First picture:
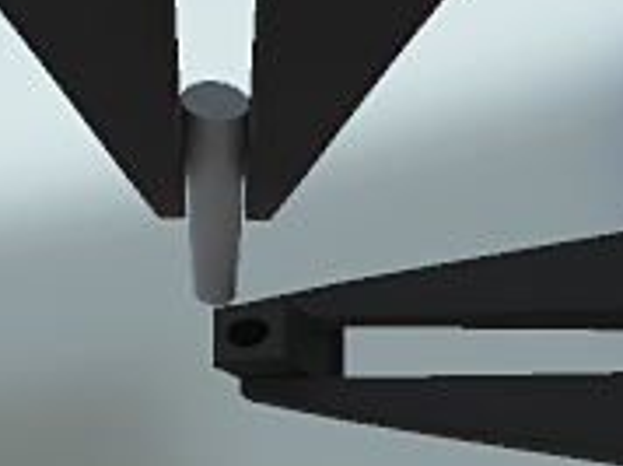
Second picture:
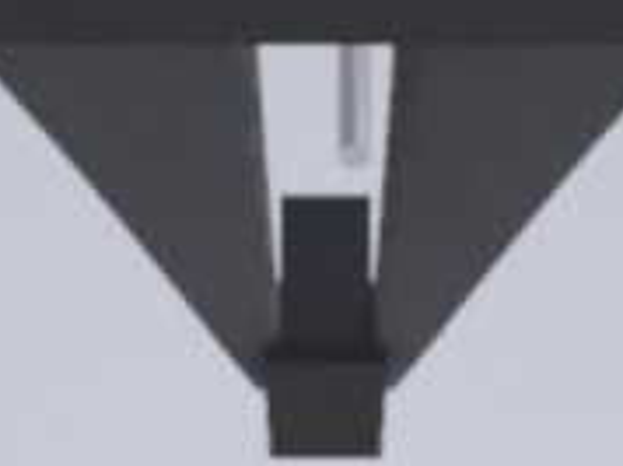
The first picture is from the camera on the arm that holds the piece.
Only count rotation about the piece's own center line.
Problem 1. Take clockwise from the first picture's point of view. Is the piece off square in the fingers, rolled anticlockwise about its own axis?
No

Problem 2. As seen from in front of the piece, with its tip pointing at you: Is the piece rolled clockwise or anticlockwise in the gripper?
Anticlockwise
